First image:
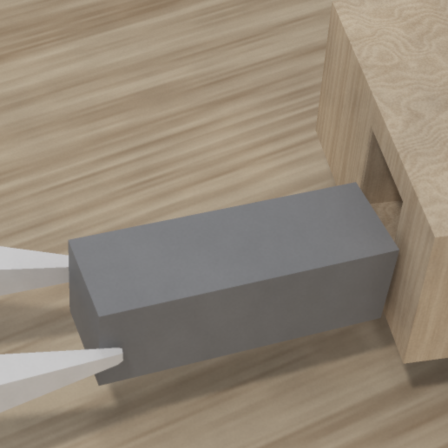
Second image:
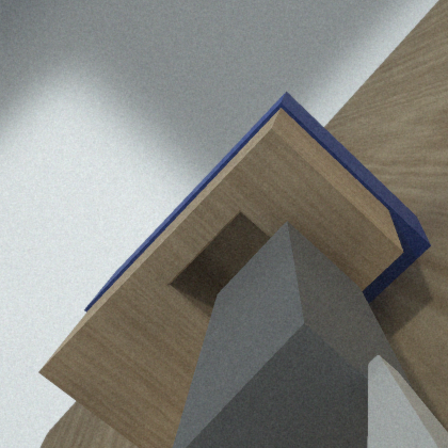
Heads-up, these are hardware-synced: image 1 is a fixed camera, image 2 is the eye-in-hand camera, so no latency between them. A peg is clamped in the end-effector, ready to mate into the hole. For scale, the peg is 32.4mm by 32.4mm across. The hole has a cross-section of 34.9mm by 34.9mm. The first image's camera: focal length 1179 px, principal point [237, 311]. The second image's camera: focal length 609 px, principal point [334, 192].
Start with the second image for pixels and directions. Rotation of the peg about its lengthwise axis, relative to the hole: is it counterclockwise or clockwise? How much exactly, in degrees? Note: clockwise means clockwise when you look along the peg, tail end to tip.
0.0°
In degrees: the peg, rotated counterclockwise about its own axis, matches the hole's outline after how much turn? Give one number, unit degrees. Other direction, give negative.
0.0
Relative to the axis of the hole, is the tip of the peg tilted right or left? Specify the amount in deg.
left, 2.9°
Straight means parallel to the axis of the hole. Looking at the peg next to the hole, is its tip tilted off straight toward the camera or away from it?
Its tip is tilted off away from the camera.
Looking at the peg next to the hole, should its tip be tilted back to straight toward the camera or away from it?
Its tip should be tilted back toward the camera.
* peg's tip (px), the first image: [368, 250]
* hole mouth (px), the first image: [378, 203]
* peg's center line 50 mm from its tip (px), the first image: [227, 281]
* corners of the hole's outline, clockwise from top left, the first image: [371, 128], [402, 201], [385, 277], [357, 205]
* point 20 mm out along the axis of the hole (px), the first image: [319, 210]
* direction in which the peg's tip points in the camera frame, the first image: [0.93, -0.21, 0.30]
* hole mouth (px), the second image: [244, 283]
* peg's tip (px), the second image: [289, 290]
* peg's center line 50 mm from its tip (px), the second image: [295, 349]
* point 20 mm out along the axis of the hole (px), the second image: [236, 311]
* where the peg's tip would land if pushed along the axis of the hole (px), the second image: [290, 284]
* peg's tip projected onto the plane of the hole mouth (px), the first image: [382, 248]
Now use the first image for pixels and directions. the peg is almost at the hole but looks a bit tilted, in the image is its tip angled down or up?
its tip is angled up.
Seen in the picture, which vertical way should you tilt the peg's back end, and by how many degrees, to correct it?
Up, 5.2°
